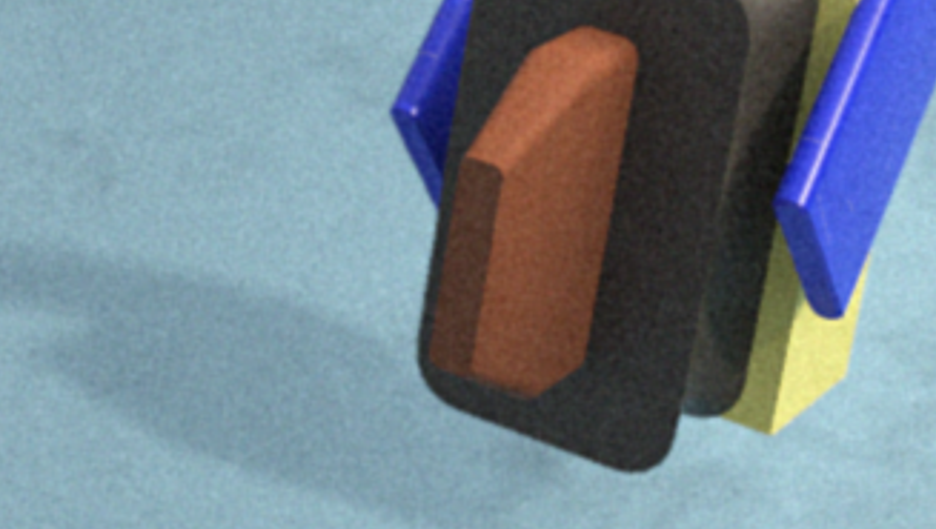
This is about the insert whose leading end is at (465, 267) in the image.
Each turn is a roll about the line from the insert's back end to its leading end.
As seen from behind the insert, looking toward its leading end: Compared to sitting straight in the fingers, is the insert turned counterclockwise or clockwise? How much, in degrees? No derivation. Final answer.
5 deg counterclockwise

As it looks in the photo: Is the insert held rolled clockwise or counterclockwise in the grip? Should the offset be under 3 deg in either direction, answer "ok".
clockwise
